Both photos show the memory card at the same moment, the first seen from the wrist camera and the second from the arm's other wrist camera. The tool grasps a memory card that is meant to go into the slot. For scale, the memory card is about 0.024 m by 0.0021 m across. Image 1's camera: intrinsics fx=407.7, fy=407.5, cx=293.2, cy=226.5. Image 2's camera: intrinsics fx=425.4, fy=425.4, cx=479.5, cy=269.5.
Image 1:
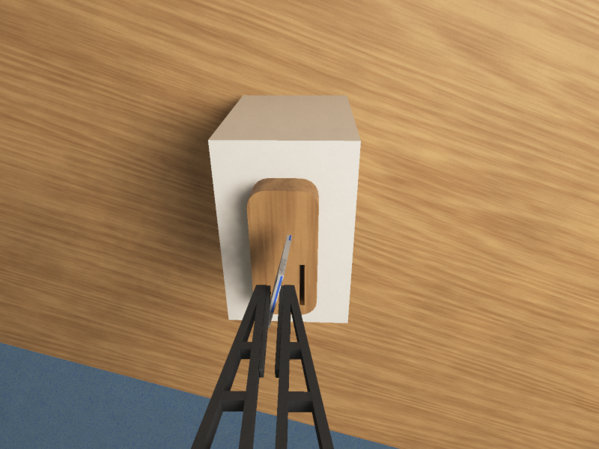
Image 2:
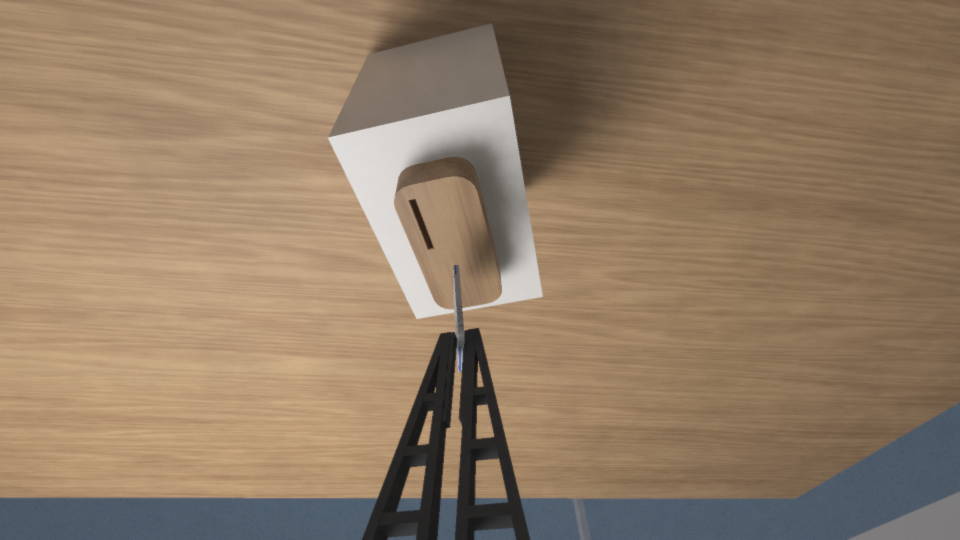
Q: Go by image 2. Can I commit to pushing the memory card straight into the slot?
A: Not yet. Tilt the memory card's tail end 3° left and 3° closer to the camera, pivoting on its leading end. Turn it 14° counterclockwise, as seen from its tail end. Shift the memory card 14 mm left and 20 mm closer to the camera. Then guide it straight in.
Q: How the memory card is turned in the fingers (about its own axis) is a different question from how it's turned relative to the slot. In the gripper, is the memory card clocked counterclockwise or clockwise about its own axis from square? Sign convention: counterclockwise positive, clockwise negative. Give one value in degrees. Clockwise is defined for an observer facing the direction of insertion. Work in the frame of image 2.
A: -14
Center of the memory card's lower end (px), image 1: (283, 258)
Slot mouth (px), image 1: (301, 285)
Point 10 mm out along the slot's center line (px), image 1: (301, 299)
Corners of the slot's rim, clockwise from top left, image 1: (299, 265), (304, 265), (304, 305), (299, 305)
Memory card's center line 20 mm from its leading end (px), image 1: (277, 284)
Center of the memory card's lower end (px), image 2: (456, 285)
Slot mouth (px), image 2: (422, 225)
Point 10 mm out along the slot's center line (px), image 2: (420, 242)
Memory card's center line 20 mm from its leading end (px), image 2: (459, 326)
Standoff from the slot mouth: 12 mm
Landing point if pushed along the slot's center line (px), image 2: (456, 265)
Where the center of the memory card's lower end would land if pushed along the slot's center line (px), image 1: (285, 244)
